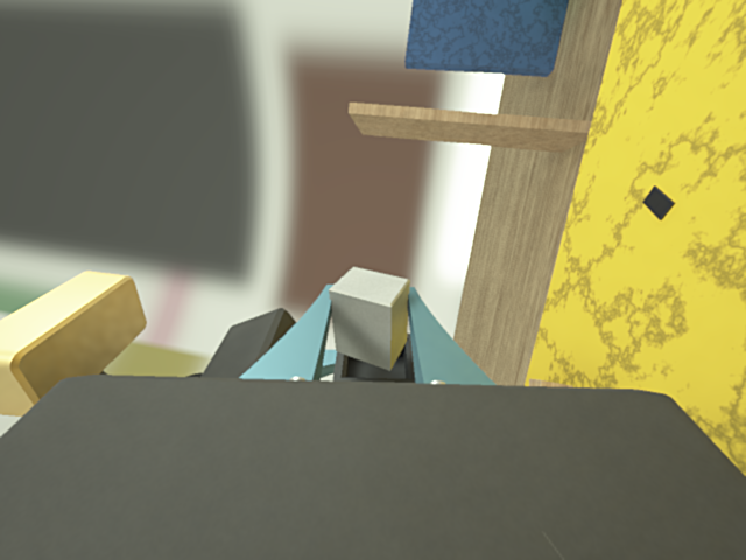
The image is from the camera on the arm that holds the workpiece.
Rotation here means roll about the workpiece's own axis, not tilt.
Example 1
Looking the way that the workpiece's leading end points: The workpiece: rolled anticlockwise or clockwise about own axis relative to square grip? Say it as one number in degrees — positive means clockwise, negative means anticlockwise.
25.4
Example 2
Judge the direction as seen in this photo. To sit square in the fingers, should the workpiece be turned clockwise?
no
